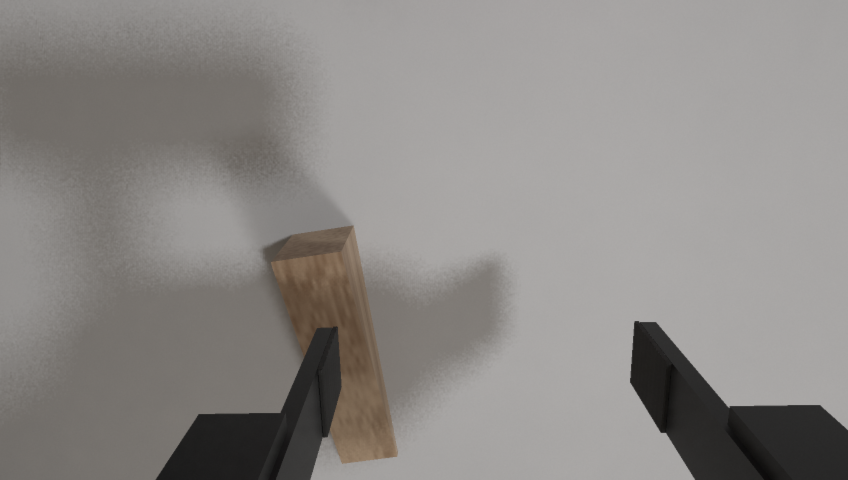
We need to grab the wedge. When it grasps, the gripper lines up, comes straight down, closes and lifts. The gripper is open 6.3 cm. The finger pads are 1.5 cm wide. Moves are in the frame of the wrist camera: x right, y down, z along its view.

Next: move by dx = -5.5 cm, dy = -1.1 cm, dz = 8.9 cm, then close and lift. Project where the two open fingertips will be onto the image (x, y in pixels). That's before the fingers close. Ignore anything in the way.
(220, 279) and (396, 275)

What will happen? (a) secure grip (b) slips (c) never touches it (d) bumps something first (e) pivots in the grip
a
